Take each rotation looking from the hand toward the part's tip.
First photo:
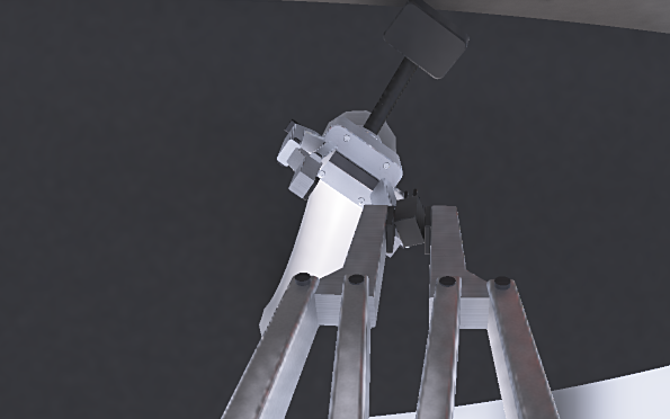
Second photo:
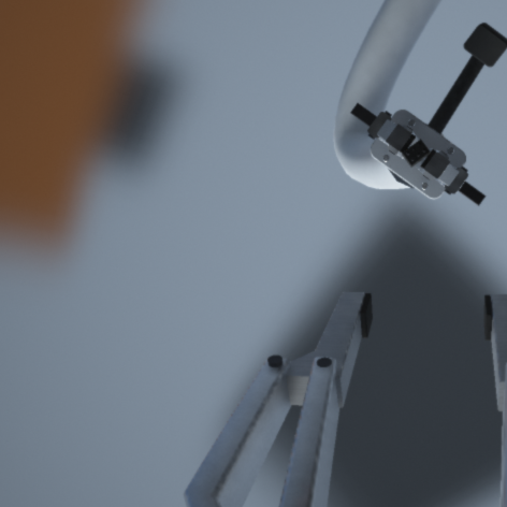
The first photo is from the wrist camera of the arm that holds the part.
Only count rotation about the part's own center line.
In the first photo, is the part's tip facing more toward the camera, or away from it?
Away

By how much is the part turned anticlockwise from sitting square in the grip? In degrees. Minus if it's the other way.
17
